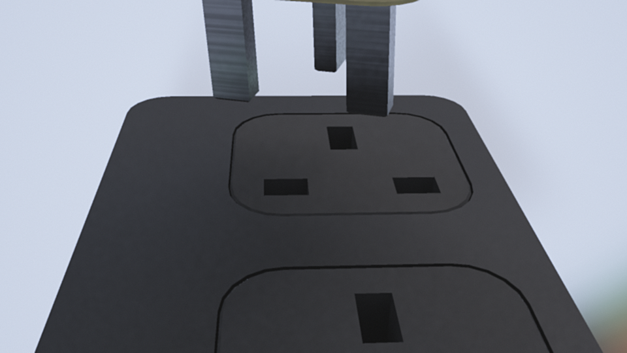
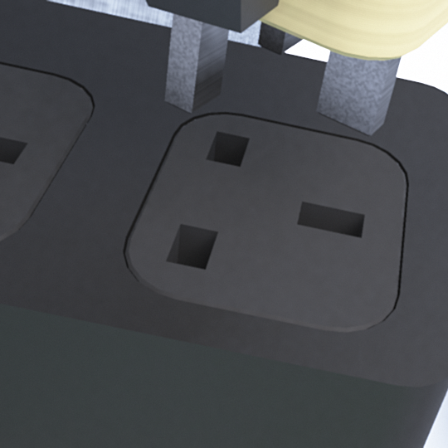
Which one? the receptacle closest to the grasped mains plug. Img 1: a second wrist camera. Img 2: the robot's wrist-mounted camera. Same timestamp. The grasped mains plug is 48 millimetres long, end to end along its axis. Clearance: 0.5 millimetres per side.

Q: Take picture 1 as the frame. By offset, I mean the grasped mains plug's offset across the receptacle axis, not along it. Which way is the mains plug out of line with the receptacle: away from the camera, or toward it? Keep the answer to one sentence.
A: It is out of line toward the camera.
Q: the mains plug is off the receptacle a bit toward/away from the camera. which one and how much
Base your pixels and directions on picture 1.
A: toward, 1 mm
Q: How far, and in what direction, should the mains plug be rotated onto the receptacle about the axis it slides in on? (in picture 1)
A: 21.3 degrees counterclockwise
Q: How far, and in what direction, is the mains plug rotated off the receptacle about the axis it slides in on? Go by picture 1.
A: 21.3 degrees clockwise
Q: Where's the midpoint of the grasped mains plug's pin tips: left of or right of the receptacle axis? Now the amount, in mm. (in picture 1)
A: left, 5 mm
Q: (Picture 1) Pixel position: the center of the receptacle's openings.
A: (345, 157)
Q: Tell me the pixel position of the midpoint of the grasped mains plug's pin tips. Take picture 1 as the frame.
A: (319, 80)
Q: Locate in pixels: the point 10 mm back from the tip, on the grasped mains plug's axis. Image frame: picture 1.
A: (317, 22)
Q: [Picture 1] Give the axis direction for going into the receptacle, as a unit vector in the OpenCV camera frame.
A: [-0.02, 0.85, 0.53]
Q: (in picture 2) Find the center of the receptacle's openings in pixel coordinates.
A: (278, 208)
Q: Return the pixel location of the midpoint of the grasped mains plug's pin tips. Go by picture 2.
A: (299, 98)
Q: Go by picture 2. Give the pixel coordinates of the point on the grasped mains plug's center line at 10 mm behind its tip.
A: (313, 30)
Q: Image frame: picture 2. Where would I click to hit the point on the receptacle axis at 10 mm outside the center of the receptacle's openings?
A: (288, 151)
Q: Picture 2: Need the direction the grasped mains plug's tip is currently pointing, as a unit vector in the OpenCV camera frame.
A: [-0.20, 0.77, 0.61]
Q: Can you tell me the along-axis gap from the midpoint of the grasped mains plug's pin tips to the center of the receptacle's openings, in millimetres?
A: 15 mm
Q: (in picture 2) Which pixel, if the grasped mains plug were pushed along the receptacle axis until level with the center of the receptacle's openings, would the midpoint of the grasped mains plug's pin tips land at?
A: (284, 185)
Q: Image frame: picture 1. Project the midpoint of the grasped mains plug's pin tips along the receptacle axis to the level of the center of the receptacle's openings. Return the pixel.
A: (317, 158)
